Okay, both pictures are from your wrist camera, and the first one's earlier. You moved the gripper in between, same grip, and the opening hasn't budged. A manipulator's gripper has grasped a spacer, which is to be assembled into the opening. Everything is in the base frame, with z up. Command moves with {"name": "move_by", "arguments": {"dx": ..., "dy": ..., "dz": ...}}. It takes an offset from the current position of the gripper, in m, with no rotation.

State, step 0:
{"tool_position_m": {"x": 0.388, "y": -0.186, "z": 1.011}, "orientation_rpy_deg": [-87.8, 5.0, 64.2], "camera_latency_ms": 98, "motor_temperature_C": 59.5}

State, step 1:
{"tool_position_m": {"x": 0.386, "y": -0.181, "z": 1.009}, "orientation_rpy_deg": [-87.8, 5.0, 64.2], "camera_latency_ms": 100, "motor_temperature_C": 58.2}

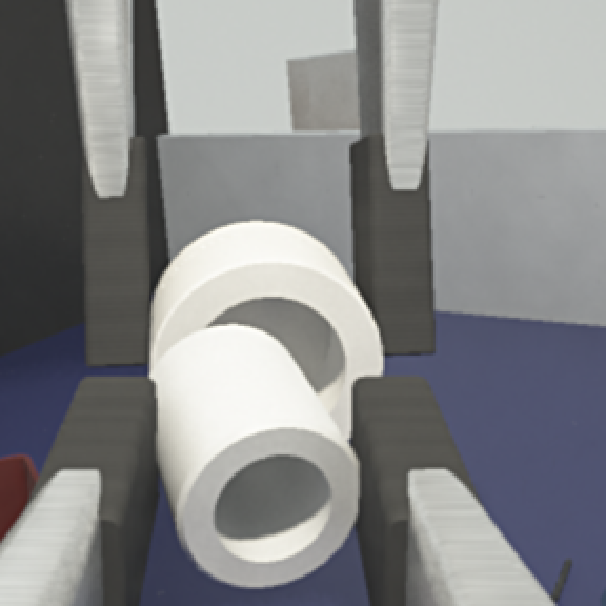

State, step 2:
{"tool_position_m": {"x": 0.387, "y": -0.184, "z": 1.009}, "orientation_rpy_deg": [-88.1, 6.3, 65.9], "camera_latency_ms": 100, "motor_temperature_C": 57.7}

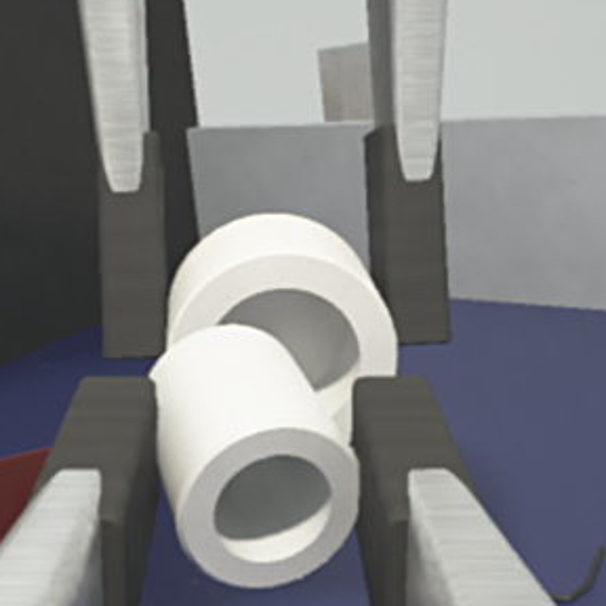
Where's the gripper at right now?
{"x": 0.387, "y": -0.184, "z": 1.009}
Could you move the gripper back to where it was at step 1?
{"name": "move_by", "arguments": {"dx": -0.001, "dy": 0.003, "dz": 0.000}}
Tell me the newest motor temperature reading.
57.7 C
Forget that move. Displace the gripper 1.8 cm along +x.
{"name": "move_by", "arguments": {"dx": 0.018, "dy": 0.000, "dz": 0.000}}
